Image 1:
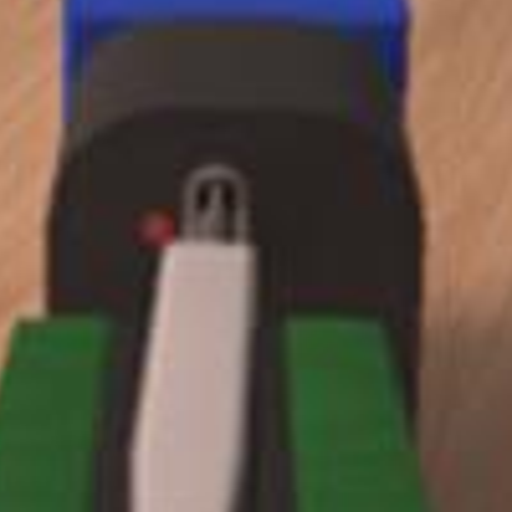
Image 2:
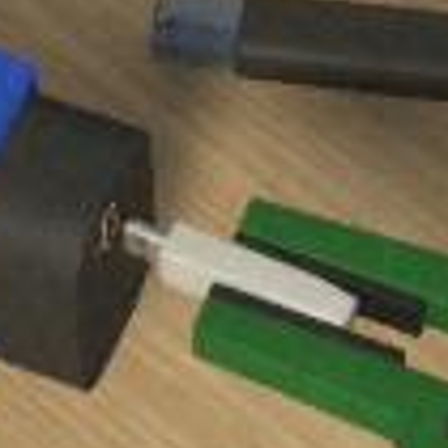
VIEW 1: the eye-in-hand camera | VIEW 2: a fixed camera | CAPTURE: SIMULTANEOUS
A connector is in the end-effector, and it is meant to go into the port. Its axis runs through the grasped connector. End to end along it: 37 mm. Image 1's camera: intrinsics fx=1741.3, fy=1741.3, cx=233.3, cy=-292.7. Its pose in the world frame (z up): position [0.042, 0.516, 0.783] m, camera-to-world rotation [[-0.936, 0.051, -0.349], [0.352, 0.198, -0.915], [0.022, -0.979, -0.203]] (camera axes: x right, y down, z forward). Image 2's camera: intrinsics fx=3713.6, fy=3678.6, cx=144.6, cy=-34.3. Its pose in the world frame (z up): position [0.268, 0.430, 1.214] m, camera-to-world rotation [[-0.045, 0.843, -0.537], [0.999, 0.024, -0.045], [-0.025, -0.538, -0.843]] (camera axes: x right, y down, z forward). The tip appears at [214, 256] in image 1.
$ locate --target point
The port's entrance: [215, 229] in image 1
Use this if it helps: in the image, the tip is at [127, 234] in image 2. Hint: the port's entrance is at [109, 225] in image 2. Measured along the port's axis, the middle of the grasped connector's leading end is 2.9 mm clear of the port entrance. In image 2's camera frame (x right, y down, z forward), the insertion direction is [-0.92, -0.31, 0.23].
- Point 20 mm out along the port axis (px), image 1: [215, 378]
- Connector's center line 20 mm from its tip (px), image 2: [246, 282]
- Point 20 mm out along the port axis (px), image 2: [231, 268]
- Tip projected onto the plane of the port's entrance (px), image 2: [109, 228]
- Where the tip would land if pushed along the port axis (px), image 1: [214, 238]
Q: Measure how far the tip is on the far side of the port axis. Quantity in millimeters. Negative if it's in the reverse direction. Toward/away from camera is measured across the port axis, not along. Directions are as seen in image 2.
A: 0.7
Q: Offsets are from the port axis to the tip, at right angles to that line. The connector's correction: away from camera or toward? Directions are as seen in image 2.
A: Toward the camera.
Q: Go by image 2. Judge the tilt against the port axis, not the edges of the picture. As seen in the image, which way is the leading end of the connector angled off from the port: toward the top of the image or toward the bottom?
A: top
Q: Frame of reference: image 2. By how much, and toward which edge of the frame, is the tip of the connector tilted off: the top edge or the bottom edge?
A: 2° toward the top edge
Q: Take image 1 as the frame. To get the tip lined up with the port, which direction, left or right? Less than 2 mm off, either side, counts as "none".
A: none
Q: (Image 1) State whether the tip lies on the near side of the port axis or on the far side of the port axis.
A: Far side
